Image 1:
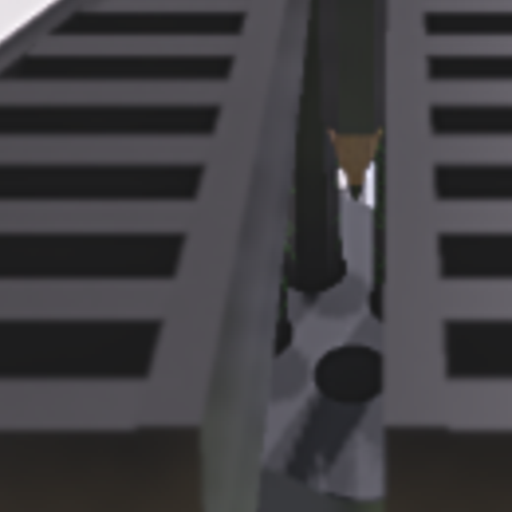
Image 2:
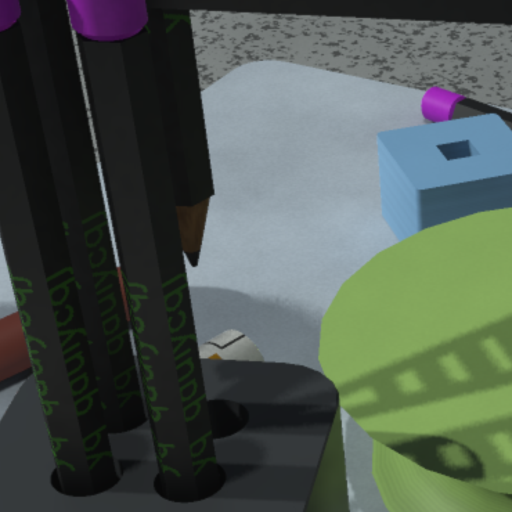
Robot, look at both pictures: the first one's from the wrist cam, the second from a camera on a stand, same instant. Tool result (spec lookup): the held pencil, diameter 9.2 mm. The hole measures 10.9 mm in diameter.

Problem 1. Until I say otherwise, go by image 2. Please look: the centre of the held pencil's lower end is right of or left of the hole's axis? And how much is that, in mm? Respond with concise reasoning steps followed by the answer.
Lower end at (194, 265), hole at (214, 418)
Gap along the axis ≈ 27.8 mm
Pushed straight in, it lands at (217, 416)
Its miss has a component of 3.3 px right
Scale that way ≈ 6.37 px/mm
Offset = 3.3 / 6.37 = 0.5 mm
=> 0.5 mm right
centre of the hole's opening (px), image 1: (352, 373)
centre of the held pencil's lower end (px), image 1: (355, 199)
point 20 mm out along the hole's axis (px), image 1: (351, 247)
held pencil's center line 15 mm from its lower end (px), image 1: (355, 98)
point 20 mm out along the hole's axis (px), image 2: (198, 312)
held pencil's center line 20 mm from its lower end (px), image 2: (175, 141)
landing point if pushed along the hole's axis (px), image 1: (356, 376)
